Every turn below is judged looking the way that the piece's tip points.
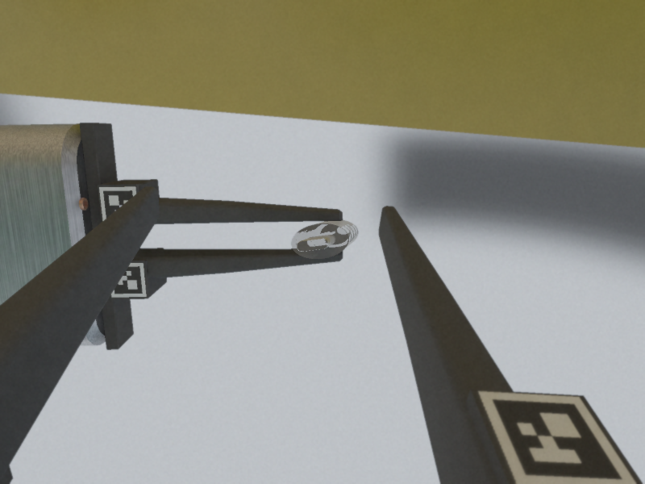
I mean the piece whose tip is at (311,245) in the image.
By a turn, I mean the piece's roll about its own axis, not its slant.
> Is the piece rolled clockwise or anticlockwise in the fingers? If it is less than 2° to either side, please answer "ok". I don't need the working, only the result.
clockwise
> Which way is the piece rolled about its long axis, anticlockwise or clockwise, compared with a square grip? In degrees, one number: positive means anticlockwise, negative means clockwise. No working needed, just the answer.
-8
